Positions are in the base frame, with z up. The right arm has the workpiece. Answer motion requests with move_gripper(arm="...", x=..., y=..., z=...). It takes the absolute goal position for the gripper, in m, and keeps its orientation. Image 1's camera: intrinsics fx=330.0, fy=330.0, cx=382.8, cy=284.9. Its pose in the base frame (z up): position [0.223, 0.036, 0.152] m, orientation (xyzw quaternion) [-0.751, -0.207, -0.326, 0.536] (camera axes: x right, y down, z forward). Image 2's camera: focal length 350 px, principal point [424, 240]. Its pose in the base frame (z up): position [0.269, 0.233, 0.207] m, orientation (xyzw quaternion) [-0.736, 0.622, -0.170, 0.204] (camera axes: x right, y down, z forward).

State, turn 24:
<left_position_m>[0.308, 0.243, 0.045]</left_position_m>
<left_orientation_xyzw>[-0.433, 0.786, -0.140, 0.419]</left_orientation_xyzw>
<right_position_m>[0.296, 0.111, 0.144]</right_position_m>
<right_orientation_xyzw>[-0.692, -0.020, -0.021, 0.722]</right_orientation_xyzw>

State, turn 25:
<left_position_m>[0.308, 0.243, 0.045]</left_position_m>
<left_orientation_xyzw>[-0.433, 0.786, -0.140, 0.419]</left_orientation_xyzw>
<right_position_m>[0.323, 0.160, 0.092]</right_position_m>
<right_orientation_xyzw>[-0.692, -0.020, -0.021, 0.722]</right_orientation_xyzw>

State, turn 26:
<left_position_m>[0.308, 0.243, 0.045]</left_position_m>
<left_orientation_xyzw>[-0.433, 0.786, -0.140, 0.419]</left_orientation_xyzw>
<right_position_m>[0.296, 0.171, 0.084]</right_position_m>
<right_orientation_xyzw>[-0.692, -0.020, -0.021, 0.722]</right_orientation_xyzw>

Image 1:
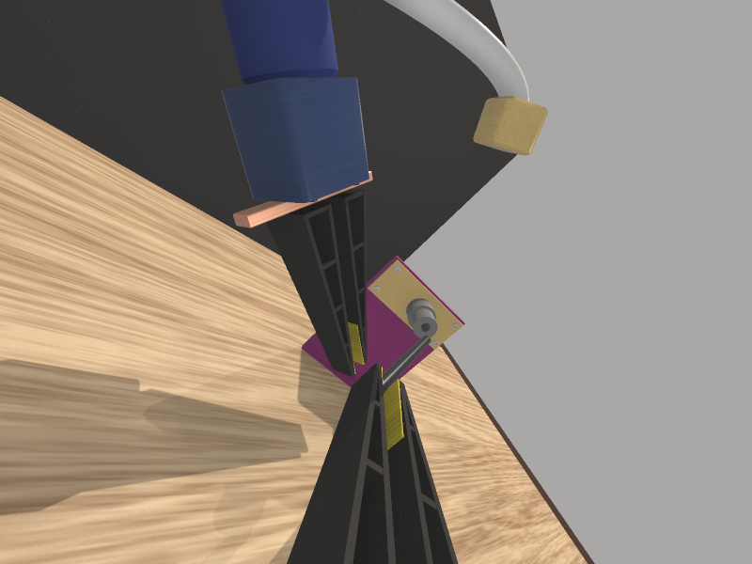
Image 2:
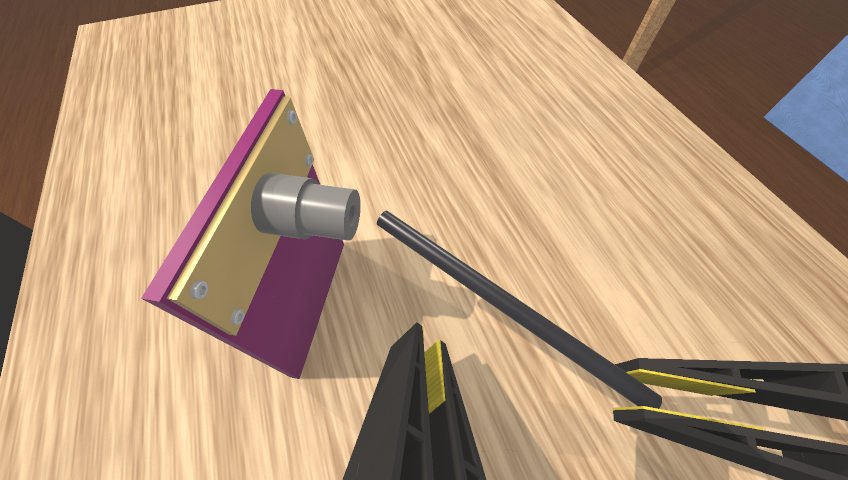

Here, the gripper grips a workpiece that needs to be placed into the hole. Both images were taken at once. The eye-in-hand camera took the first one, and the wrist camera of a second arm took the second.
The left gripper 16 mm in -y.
move_gripper(arm="left", x=0.308, y=0.227, z=0.045)
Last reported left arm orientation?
[-0.433, 0.786, -0.140, 0.419]
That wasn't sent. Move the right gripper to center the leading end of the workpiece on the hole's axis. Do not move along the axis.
move_gripper(arm="right", x=0.293, y=0.171, z=0.088)
